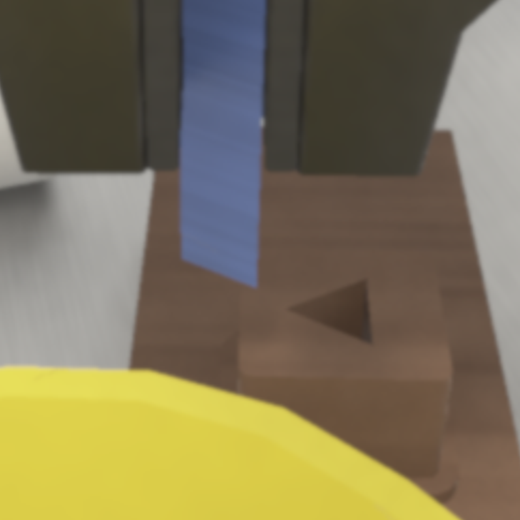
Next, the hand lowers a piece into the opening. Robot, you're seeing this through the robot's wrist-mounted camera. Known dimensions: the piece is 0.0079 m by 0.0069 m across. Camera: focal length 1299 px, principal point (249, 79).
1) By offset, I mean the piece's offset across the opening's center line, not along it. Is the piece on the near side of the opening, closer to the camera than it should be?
Yes
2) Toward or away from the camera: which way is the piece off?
Toward the camera
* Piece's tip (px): (231, 258)
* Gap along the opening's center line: 10 mm
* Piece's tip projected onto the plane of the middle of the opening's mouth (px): (229, 340)
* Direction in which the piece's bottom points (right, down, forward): [-0.02, 0.84, 0.54]
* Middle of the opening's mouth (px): (341, 310)
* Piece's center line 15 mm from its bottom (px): (233, 125)
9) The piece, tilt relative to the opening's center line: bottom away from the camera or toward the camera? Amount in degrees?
0 degrees
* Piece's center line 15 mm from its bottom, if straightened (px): (232, 124)
